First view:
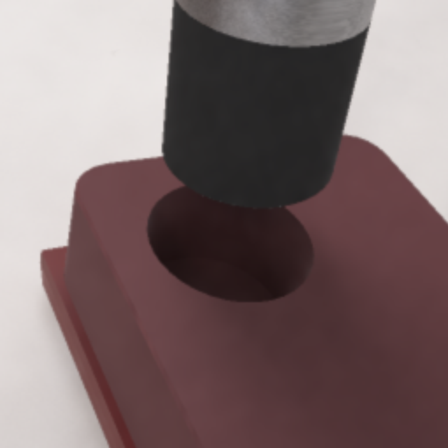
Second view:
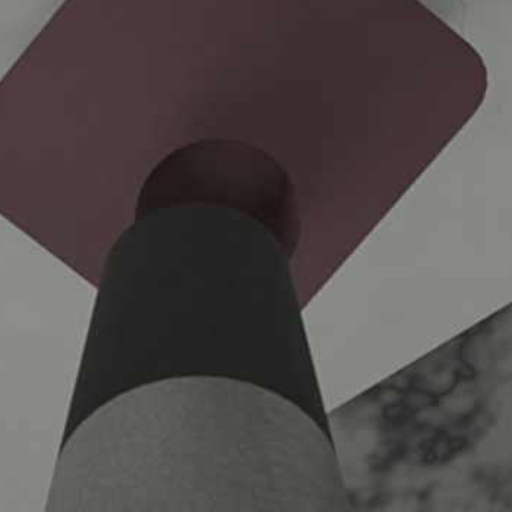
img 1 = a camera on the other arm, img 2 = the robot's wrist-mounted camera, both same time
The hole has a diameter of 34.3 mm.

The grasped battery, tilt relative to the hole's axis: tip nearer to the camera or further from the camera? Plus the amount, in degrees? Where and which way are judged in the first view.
Nearer, 1 degree
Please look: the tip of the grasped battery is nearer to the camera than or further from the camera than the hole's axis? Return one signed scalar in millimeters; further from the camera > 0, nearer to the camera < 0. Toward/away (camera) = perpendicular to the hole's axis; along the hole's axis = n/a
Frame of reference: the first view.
4.9
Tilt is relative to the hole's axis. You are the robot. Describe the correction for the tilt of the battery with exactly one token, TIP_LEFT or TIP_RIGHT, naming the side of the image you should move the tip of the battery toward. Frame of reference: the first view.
TIP_LEFT
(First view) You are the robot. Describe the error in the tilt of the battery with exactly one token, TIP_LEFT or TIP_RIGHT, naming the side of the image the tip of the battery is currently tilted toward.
TIP_RIGHT
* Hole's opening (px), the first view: (231, 238)
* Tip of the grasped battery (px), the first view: (247, 154)
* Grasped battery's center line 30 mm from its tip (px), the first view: (271, 8)
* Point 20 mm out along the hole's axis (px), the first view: (255, 160)
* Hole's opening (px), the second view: (218, 219)
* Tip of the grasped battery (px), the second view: (196, 287)
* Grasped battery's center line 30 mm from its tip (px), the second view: (197, 481)
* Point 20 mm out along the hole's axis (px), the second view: (222, 282)
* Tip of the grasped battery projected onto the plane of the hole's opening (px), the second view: (197, 233)
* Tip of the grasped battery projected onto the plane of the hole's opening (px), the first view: (227, 220)
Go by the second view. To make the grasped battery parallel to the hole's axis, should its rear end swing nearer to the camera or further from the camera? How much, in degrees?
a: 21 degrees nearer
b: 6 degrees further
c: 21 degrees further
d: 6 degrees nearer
d
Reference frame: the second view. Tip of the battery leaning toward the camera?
Yes
